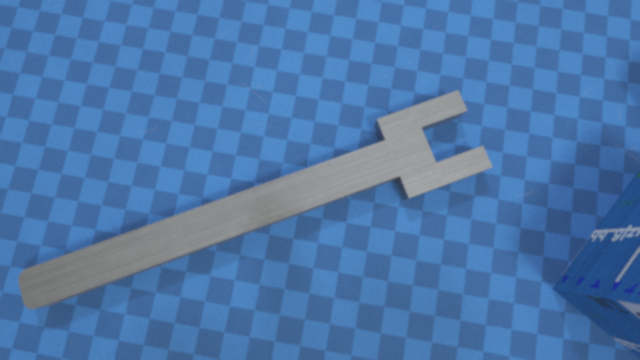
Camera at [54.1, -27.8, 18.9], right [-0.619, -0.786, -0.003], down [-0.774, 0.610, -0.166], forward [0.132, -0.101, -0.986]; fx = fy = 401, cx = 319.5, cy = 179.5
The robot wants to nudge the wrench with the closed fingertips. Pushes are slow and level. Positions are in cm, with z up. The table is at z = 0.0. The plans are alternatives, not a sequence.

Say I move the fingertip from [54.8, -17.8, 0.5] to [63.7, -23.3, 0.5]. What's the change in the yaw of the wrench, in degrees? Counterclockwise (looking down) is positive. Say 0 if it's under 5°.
-30

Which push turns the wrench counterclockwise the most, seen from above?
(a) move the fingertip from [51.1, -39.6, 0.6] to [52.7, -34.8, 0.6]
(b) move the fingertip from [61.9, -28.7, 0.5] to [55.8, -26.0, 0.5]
(b)
